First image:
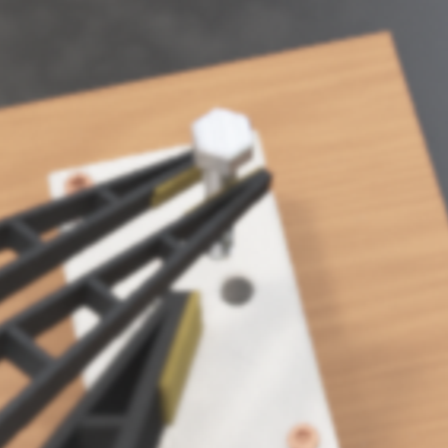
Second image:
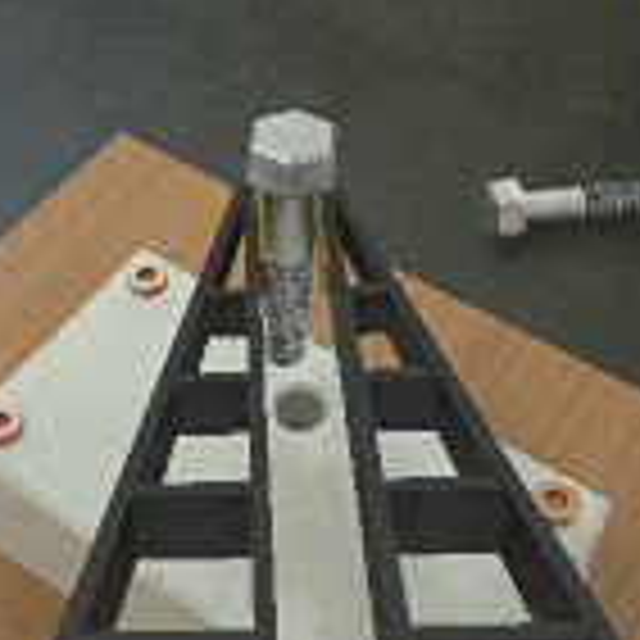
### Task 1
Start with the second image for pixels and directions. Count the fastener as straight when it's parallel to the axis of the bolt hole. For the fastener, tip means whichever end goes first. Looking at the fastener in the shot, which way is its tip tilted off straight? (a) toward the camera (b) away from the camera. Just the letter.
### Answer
a

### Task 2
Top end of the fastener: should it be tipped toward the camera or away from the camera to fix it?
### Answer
toward

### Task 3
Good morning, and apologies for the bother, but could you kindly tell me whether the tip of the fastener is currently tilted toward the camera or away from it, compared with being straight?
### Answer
Toward

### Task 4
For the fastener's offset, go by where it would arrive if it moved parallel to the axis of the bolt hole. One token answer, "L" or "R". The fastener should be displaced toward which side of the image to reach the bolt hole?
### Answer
R

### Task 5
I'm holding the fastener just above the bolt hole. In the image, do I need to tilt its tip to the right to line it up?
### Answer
Yes

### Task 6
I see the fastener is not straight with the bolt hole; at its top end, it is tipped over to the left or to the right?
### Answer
It is tipped to the right.
